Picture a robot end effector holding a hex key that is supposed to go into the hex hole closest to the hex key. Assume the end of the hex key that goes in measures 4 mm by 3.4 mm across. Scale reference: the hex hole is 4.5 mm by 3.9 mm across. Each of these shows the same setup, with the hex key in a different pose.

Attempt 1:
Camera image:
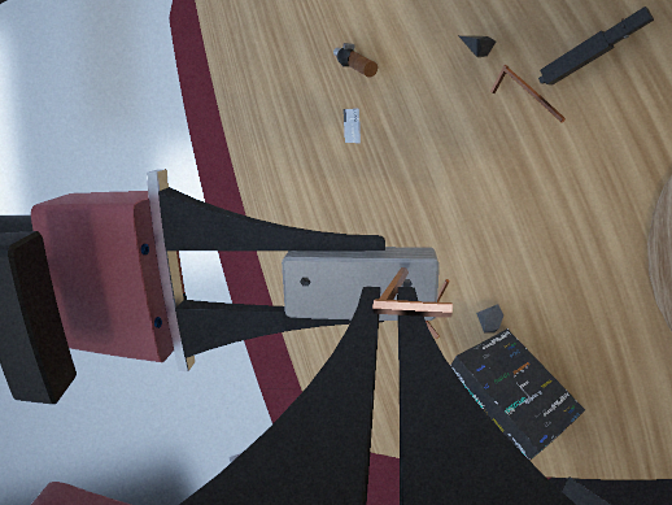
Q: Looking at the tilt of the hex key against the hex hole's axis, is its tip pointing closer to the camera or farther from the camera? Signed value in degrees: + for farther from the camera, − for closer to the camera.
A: +11

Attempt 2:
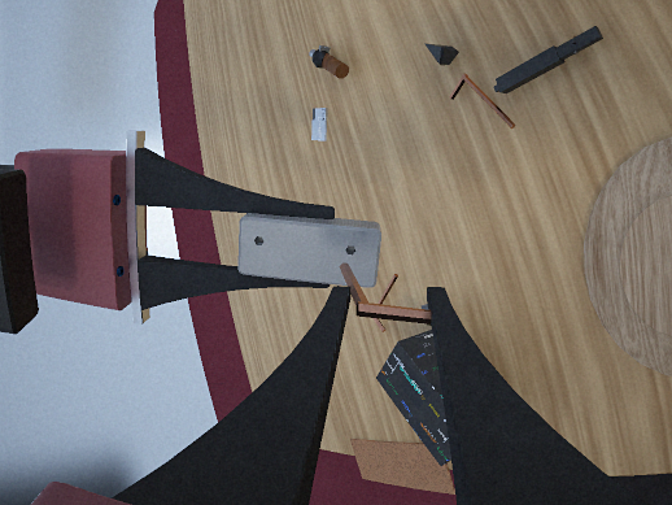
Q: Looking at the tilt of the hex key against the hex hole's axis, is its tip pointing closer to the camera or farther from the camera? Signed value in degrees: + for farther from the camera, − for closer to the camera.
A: +6

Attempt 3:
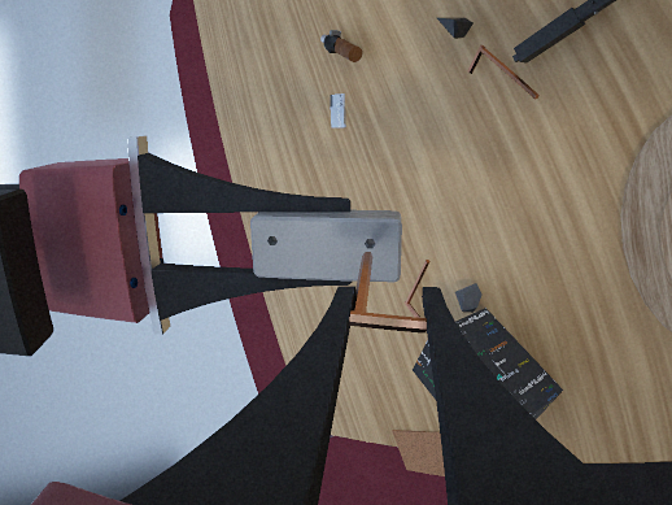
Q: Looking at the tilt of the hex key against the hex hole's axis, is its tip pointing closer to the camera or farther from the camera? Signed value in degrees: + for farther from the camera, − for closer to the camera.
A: 0

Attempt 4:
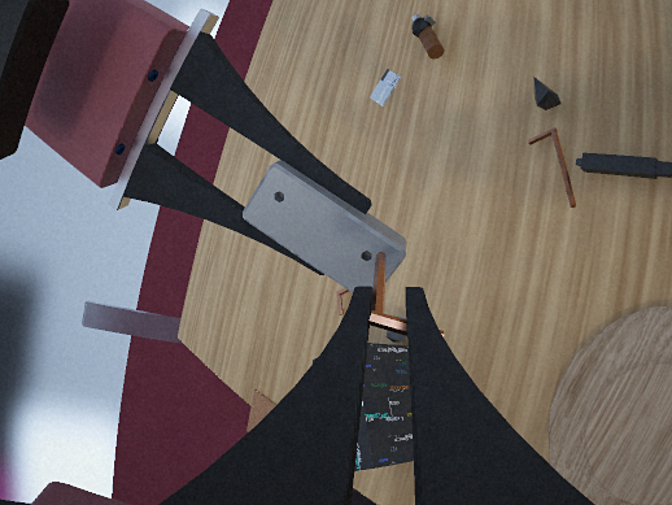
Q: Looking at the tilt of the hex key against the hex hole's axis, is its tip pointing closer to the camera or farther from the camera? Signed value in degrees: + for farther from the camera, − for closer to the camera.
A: +2

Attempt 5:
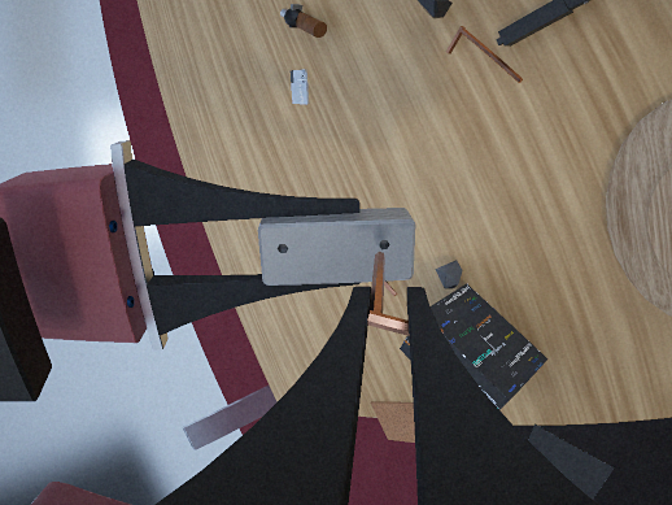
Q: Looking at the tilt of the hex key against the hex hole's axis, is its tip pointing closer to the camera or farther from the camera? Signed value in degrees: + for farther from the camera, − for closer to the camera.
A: +8

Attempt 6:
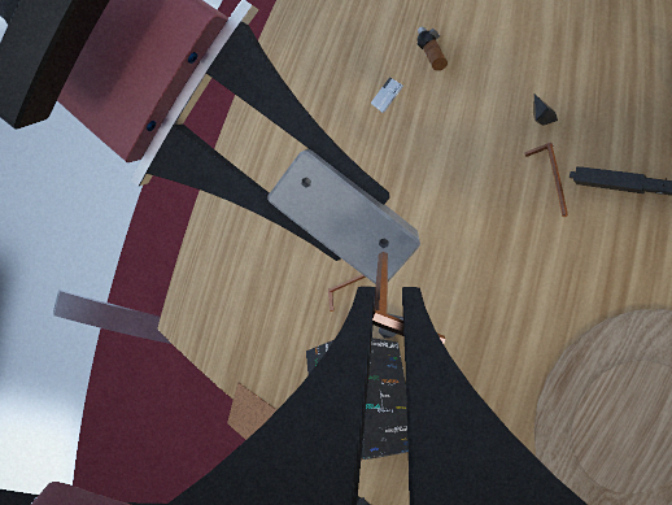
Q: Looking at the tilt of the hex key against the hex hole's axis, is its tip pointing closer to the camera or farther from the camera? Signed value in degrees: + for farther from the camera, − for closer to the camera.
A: 0

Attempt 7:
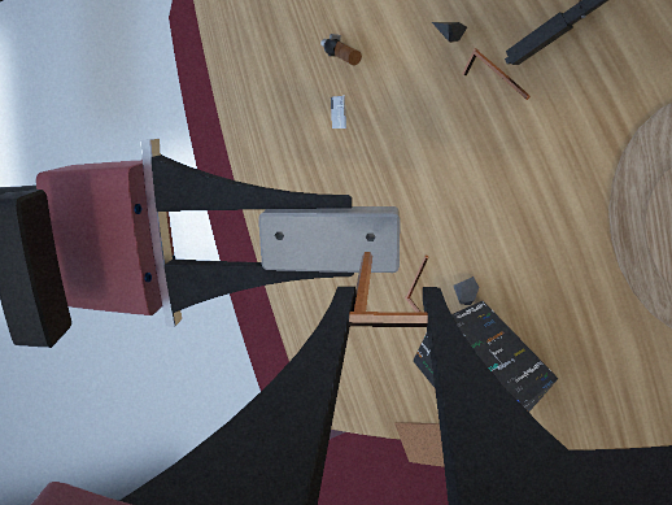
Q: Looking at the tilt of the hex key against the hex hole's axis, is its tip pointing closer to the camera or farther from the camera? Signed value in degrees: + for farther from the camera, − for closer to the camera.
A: 0

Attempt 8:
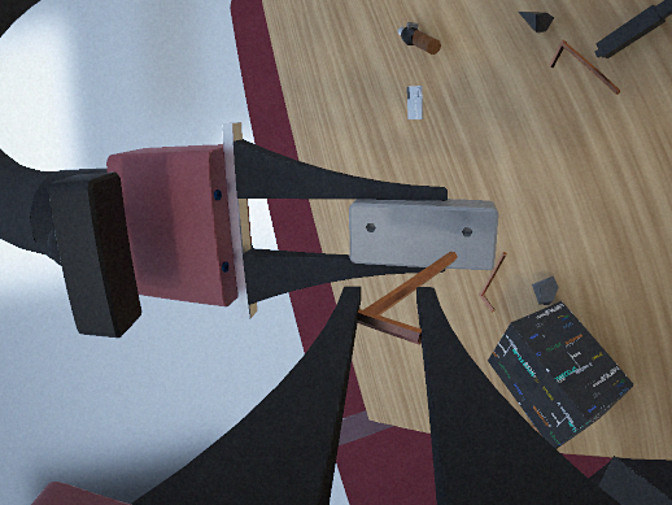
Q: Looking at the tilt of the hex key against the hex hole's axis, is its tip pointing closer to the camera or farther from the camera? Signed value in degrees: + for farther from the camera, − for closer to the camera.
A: -1
